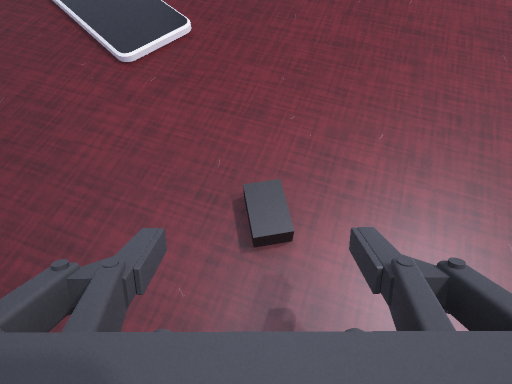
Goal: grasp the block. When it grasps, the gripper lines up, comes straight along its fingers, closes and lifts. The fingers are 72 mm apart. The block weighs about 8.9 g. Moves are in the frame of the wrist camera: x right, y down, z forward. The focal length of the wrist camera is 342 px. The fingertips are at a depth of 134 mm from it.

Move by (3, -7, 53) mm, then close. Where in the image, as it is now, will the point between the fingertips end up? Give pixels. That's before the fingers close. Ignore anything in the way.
(262, 212)

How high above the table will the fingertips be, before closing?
12 mm

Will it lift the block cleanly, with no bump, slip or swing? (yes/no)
yes

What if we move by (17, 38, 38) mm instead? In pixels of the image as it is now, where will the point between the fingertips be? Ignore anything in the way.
(290, 303)

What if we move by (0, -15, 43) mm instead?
(257, 198)

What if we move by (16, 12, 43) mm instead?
(289, 250)

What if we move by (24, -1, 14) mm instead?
(312, 232)
